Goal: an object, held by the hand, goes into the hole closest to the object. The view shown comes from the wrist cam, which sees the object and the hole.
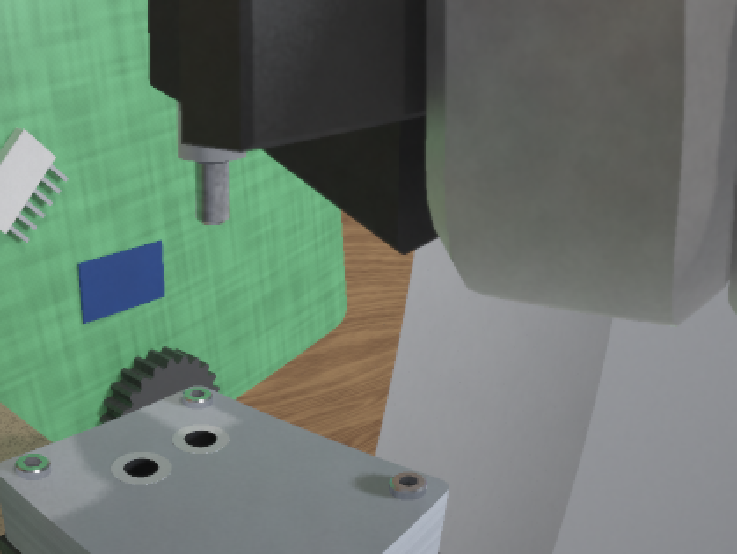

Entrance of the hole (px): (200, 438)
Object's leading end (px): (212, 222)
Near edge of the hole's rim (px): (200, 447)
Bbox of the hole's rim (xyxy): [184, 430, 217, 447]
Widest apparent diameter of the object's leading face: 24 px
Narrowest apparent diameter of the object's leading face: 6 px
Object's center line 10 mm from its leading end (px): (211, 162)
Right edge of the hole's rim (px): (217, 438)
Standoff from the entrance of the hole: 41 mm
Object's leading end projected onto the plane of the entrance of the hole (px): (215, 437)
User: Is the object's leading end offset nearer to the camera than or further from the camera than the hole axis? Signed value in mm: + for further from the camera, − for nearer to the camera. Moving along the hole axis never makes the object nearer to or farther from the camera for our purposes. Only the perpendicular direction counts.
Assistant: 0
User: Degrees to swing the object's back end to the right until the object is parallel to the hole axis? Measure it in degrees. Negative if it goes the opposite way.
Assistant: 0
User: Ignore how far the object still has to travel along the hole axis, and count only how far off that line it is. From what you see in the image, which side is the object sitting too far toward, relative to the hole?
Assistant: The right
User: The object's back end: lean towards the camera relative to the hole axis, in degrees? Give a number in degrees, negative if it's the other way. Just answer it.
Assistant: 0
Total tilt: 0°
